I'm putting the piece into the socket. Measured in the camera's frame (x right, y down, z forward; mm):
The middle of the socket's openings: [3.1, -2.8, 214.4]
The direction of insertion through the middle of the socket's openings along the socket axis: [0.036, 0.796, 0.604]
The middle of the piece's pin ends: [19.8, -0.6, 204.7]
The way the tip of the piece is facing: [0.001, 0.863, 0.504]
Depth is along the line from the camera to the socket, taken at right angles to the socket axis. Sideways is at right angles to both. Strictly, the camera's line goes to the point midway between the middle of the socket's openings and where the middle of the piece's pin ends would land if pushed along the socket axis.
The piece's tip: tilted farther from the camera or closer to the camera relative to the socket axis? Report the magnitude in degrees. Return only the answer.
Closer, 7°
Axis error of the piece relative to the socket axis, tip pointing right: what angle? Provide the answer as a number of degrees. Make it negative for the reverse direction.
-2
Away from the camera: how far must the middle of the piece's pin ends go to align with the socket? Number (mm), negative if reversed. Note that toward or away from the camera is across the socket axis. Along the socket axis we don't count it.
8.3
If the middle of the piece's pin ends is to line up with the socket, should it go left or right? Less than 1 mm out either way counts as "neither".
Left
